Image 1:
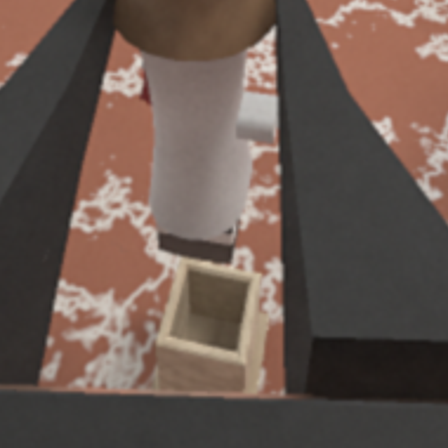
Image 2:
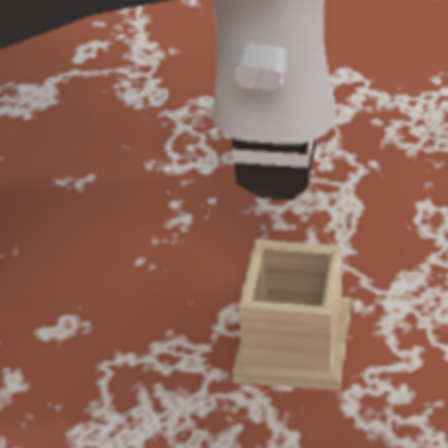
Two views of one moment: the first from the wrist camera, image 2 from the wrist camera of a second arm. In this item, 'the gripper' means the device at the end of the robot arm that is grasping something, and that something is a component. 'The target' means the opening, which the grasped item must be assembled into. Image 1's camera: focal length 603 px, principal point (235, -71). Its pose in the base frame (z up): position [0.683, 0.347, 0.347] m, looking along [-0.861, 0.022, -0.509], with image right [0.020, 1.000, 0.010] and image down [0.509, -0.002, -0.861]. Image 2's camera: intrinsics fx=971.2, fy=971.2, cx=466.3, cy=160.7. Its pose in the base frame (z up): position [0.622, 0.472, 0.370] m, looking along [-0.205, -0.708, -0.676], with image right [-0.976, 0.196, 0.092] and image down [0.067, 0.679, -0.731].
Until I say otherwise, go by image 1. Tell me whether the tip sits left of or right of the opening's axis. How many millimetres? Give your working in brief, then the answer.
Tip at (204, 245), opening at (210, 306)
Gap along the axis ≈ 23.2 mm
Pushed straight in, it lands at (206, 315)
Its miss has a component of 4.8 px left
Scale that way ≈ 5.04 px/mm
Offset = 4.8 / 5.04 = 1.0 mm
Final answer: Left, 1.0 mm

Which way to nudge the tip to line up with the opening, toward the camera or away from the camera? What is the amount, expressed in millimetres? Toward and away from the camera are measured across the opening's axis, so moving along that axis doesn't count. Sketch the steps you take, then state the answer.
Image 1: tip at (204, 245), opening at (210, 306)
Image 2: tip at (278, 188), opening at (291, 274)
Let g be the gap along the axis, d the offset away from image 1's camera, and s the offset to the right in image 1
s ≈ -0.9 mm
In image 1 it looks 9.3 mm out along the axis: 0.46 g + 0.89 d + 0.01 s = 9.3
In image 2 it looks 15.7 mm out along the axis: 0.65 g + 0.06 d - 0.76 s = 15.7
Solving: g = 23.2 mm, d = -1.6 mm
Final answer: Away, 1.6 mm

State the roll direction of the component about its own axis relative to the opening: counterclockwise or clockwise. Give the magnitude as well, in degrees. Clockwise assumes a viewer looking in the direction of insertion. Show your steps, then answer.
Across its tip, its midline runs from (188, 242) to (220, 248)
Matched to the opening, that would run from (188, 242) to (219, 248)
So it's rolled about 1° counterclockwise
Final answer: Counterclockwise, 1 degree
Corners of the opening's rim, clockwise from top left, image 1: (187, 267), (249, 280), (236, 351), (168, 335)
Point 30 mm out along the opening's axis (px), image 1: (208, 213)
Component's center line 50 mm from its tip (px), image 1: (197, 26)
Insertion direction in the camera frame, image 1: [-0.01, 0.86, 0.51]
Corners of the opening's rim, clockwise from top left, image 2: (263, 246), (330, 251), (321, 304), (251, 298)
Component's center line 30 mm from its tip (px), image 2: (271, 55)
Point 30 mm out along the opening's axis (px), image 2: (286, 163)
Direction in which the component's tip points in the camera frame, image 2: [-0.09, 0.73, 0.68]
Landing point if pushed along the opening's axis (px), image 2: (283, 271)

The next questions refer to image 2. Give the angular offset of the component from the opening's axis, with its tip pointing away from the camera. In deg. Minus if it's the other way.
0
